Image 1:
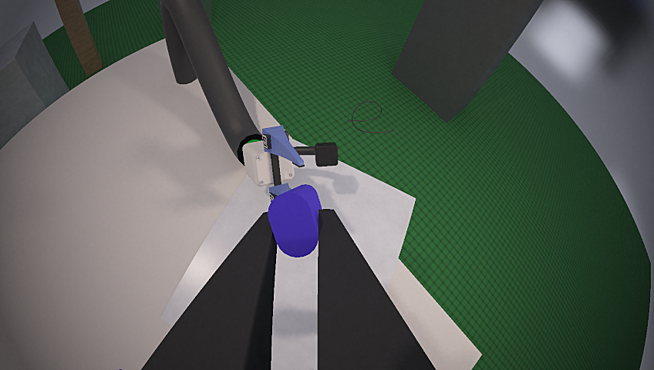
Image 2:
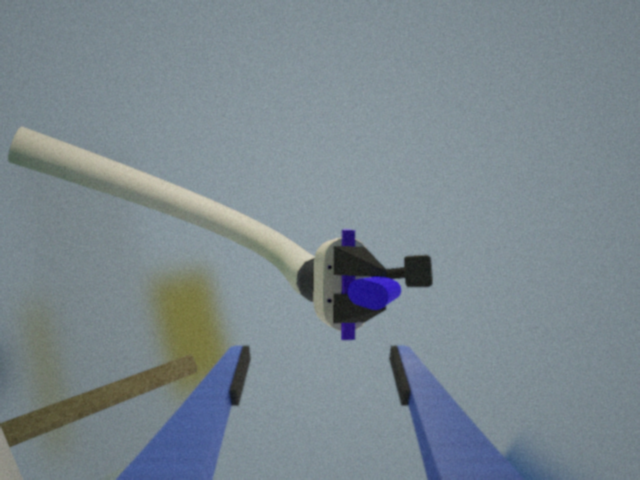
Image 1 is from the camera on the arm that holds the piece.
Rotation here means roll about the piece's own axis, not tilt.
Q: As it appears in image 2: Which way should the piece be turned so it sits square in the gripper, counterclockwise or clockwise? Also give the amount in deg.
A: Counterclockwise, 14 degrees
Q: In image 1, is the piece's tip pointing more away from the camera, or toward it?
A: Away
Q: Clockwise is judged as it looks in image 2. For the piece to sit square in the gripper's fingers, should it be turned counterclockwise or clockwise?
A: Counterclockwise
